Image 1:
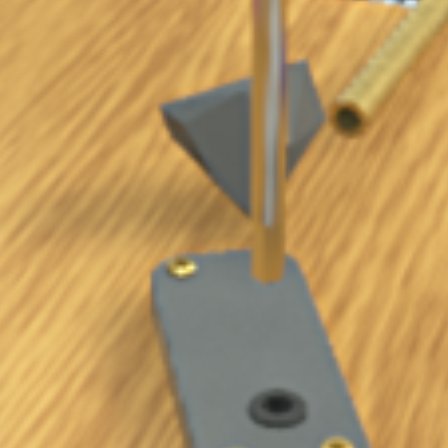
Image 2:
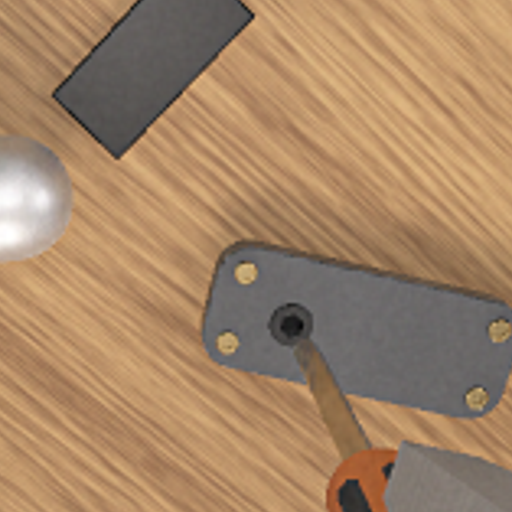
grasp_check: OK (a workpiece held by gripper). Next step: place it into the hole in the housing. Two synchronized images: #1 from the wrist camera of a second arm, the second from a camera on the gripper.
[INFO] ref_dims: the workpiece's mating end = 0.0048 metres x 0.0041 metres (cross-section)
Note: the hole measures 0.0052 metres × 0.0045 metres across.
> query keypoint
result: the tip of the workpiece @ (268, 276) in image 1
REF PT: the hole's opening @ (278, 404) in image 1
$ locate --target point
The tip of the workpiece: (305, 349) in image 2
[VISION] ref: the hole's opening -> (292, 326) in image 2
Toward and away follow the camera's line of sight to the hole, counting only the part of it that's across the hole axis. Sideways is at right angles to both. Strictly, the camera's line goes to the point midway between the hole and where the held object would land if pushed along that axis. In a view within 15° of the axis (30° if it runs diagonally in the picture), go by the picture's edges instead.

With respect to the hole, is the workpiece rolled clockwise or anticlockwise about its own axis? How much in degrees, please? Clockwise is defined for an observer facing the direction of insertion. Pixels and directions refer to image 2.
Can't tell exactly from this view: somewhere between 27.0° clockwise and 8.0° anticlockwise. A closer look or another angle would help.
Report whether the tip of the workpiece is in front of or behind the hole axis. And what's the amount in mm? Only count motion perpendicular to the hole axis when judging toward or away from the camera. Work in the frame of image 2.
in front, 2.1 mm
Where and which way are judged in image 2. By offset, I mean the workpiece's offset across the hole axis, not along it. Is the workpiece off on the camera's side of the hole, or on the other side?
the camera's side
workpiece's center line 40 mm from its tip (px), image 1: (270, 24)
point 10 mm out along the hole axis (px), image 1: (278, 350)
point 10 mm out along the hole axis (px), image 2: (298, 339)
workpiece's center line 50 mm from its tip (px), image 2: (352, 444)
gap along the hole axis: 24.0 mm
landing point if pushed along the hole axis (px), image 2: (289, 316)
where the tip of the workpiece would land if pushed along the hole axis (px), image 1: (267, 410)
